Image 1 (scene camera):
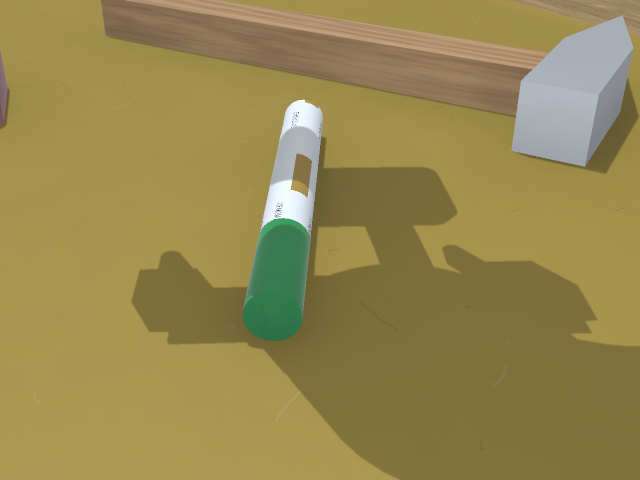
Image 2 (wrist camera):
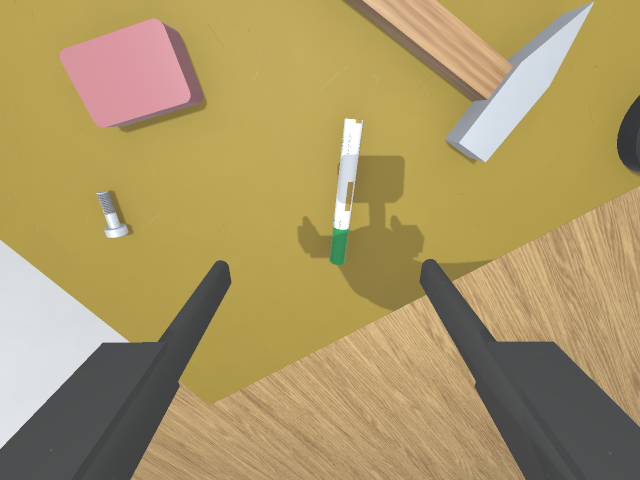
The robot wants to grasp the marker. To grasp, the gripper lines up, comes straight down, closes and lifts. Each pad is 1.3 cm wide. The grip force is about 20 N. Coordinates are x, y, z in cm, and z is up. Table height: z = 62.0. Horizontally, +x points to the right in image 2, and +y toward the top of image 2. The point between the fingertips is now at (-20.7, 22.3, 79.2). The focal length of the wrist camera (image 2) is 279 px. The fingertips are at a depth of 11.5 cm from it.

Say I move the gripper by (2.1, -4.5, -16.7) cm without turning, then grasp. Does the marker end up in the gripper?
Yes.

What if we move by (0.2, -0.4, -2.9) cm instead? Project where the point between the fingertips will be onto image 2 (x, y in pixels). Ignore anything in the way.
(329, 249)

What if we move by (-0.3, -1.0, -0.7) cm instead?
(318, 282)

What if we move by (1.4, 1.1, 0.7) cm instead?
(362, 256)

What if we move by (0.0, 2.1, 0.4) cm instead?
(325, 229)

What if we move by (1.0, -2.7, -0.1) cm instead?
(345, 322)

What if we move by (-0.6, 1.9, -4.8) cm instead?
(313, 196)

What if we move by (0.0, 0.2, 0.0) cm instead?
(324, 267)
